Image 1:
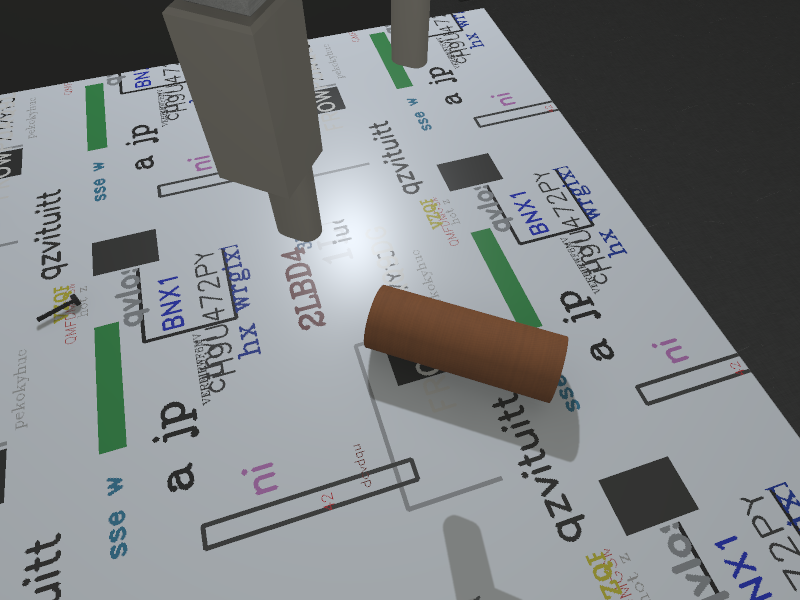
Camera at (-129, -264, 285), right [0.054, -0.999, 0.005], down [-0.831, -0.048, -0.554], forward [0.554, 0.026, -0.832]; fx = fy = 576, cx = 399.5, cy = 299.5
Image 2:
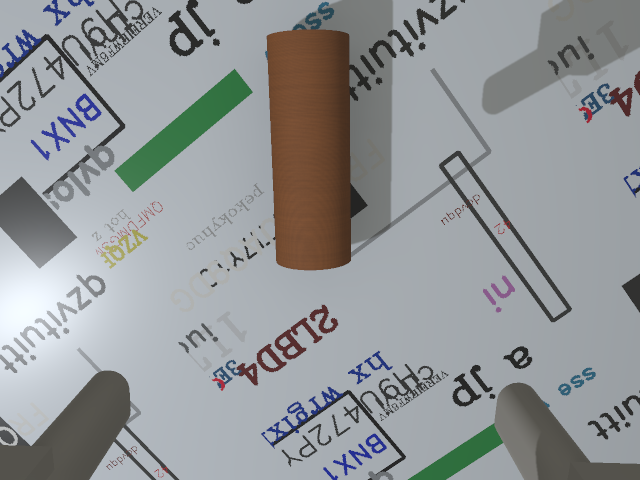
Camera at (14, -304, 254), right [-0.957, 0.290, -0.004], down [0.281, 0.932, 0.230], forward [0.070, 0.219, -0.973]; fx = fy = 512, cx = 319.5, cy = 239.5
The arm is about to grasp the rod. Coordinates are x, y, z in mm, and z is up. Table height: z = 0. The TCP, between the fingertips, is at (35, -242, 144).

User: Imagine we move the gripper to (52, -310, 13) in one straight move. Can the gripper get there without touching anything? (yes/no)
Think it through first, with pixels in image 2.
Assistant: Path of the gripper's tip: (313, 404) to (238, 132)
Height above the table: 144 mm to 13 mm
After 133 mm, a finger hits the rod at (343, 158).
Answer: no

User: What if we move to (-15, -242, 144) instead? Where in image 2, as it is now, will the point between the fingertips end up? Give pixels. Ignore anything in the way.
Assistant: (519, 347)
